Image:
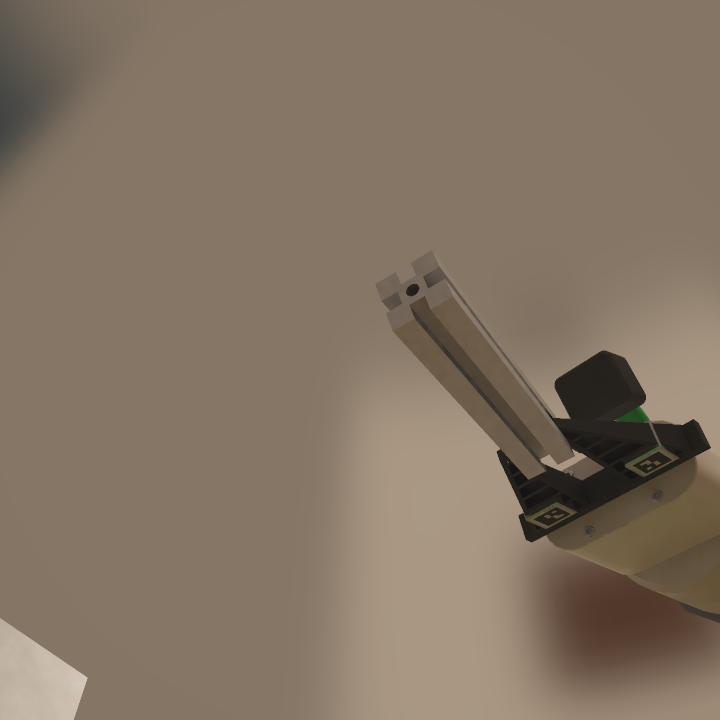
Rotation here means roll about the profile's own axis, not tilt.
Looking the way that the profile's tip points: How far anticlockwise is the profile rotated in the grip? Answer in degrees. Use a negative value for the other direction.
-5
